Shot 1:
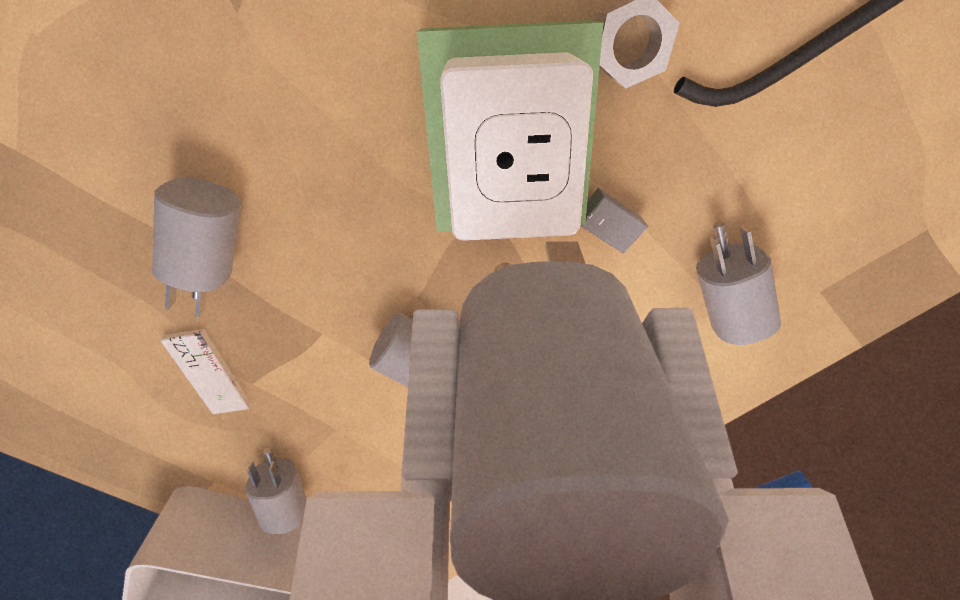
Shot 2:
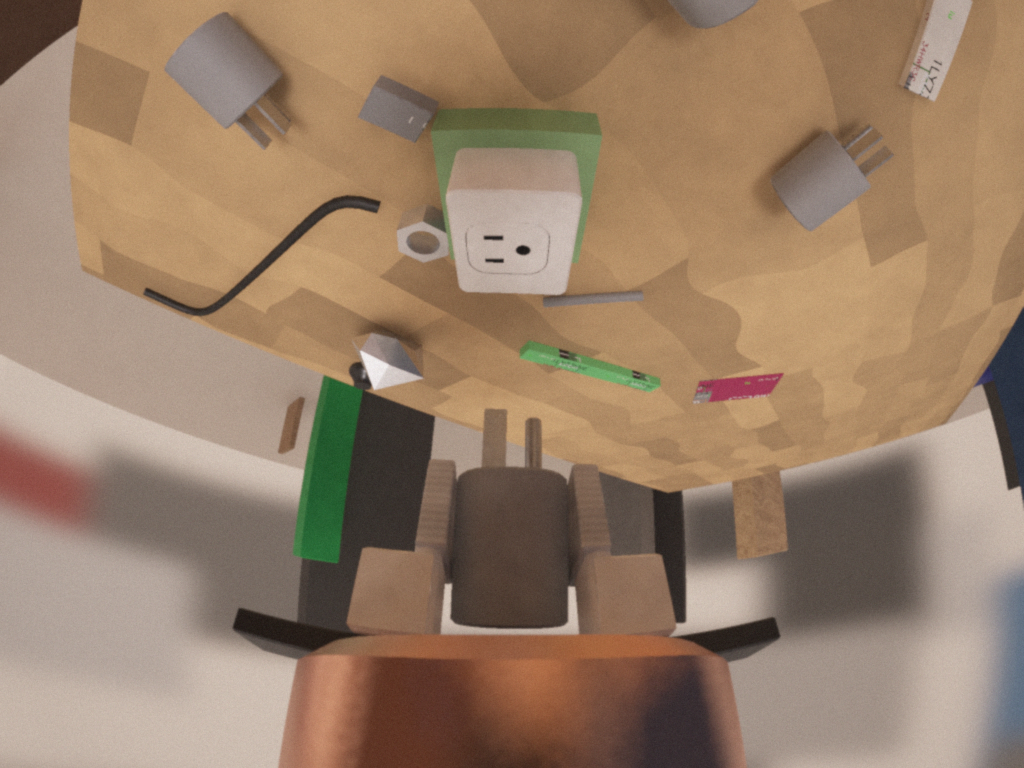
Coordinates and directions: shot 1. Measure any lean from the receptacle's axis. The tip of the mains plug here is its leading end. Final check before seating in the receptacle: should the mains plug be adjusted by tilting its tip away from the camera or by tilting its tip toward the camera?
It should be adjusted by tilting its tip 3° away from the camera.

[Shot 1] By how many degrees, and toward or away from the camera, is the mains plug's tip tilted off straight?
3 degrees, toward the camera.

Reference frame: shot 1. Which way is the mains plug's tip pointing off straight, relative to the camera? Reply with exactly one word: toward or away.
toward

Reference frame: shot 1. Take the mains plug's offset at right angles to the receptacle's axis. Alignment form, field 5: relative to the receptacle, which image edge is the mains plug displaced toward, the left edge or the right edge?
Left edge

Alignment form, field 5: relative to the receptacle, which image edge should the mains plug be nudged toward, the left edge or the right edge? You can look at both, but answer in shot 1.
Right edge

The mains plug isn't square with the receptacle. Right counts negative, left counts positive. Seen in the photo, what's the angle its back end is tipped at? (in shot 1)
2°

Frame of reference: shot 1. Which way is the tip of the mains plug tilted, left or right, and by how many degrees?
Right, 2 degrees

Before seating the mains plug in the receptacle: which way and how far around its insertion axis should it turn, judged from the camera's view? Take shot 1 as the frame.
counterclockwise 2°

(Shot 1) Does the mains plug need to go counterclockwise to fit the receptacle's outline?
Yes

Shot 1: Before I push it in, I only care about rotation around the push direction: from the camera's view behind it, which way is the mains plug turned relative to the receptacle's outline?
Clockwise

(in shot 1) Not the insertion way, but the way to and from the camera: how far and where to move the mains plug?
1 mm closer to the camera

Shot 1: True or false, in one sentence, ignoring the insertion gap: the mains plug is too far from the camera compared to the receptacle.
True, it is too far from the camera.

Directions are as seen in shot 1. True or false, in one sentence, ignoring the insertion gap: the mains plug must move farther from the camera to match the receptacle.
False, it must not move farther from the camera.
